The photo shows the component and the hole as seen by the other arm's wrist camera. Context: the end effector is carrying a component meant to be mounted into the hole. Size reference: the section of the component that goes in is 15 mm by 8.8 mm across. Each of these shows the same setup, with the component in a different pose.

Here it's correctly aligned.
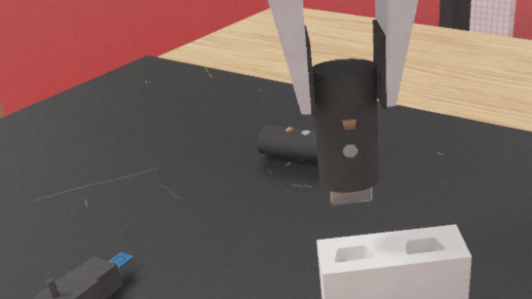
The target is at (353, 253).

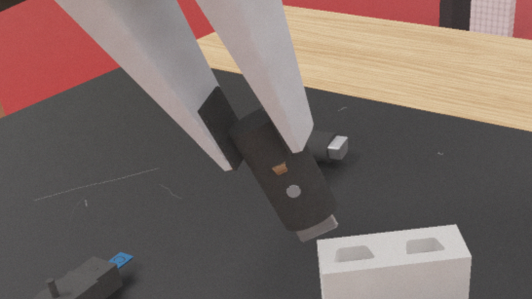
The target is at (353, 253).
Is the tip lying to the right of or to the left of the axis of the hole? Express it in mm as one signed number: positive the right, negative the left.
-12
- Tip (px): (319, 228)
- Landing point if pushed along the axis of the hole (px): (321, 257)

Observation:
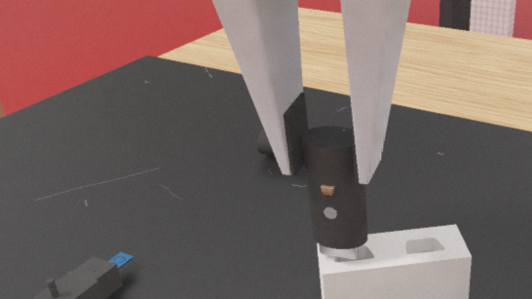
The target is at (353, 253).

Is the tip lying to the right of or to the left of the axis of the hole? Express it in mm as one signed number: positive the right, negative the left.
-5
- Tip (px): (341, 250)
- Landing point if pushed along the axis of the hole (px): (341, 255)
